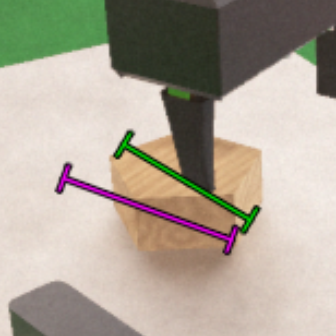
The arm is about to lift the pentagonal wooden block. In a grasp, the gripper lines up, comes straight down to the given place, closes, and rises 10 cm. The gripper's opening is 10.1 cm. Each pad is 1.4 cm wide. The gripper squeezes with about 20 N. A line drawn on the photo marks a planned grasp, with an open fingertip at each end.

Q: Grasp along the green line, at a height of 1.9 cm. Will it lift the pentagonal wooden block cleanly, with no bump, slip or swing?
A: Yes.
